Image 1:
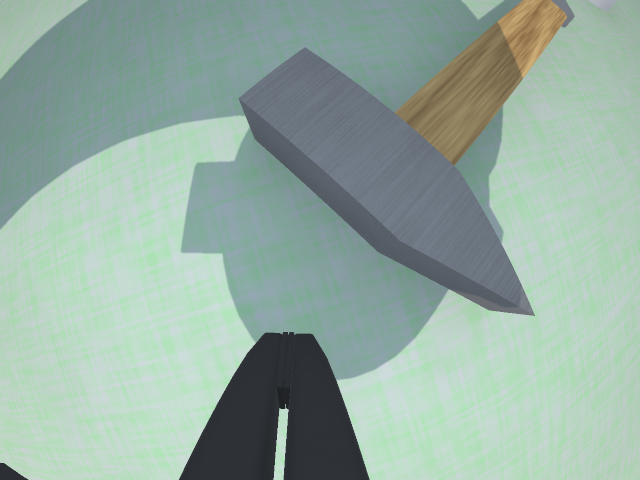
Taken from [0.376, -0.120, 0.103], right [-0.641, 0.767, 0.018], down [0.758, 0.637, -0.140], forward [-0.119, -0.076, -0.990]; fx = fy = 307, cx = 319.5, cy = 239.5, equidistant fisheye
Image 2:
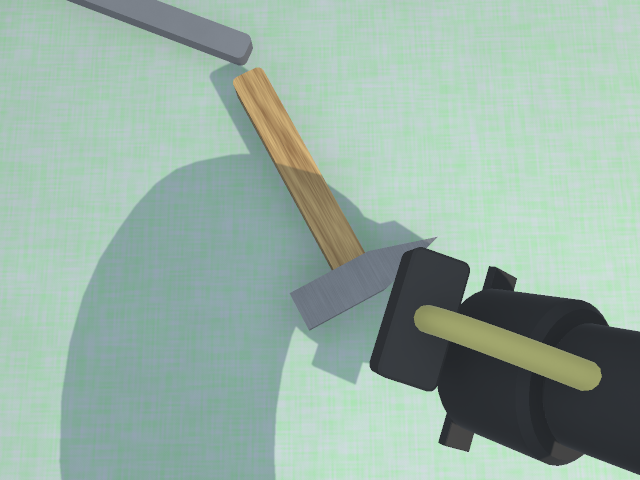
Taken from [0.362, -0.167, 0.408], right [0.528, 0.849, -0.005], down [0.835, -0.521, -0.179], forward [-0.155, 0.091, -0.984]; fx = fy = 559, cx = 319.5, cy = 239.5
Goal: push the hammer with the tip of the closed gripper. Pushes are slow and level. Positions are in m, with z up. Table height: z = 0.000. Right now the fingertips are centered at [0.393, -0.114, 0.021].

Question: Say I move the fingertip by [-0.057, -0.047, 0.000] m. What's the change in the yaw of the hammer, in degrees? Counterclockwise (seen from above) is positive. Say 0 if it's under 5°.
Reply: -21

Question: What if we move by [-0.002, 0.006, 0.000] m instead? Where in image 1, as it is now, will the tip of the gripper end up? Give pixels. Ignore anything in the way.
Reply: [312, 352]

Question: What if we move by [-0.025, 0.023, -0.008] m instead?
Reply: [404, 320]

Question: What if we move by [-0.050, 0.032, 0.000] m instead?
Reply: [482, 274]

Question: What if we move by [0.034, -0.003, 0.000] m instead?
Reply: [208, 419]
